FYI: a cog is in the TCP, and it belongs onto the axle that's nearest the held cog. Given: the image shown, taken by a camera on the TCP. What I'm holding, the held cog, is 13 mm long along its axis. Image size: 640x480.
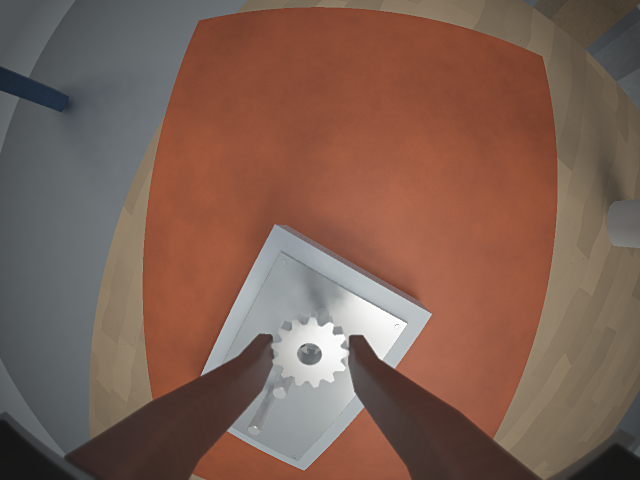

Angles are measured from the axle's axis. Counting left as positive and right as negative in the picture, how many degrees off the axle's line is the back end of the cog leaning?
-5°
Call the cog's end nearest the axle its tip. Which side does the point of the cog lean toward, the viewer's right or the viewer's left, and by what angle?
The viewer's left, 5°
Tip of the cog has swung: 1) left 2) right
1
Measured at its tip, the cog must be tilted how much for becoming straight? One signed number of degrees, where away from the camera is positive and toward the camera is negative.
-5°
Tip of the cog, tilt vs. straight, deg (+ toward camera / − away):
-5°
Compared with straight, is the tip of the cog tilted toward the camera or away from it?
The tip is tilted 5° away from the camera.
